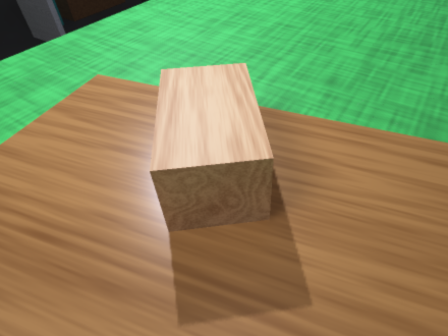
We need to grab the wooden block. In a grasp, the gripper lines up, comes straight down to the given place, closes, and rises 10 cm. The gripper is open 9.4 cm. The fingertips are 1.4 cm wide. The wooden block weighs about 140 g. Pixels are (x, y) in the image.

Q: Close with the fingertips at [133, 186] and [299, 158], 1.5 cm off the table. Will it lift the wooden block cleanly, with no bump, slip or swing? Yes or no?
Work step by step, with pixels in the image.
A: Way in: clear.
The fingers overlap it by 3.1 cm from their tips.
Width at the pads: 5.4 cm
Once gripped, the pads press on it head-on.
Weight: about 140 g
Center of mass: [211, 138], 2.0 cm horizontally from the middle of where it's gripped
The pads can hold that.
Answer: Yes
